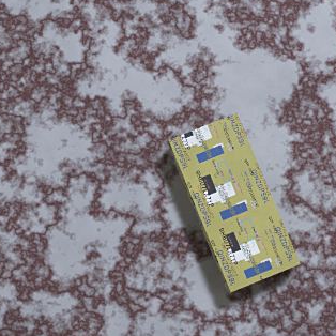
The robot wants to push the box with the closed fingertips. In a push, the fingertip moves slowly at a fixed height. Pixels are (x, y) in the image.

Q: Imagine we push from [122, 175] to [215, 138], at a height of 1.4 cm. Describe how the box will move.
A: It slides, and turns clockwise by about 40° (seen from above).
